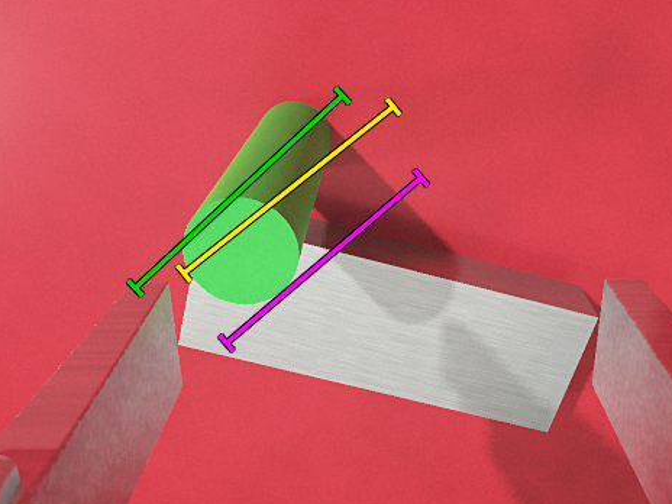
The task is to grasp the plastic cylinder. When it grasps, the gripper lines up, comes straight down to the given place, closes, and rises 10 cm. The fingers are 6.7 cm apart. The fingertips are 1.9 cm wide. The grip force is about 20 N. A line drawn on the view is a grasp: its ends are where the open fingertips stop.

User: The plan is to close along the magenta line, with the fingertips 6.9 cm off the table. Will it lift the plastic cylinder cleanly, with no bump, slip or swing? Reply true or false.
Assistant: false
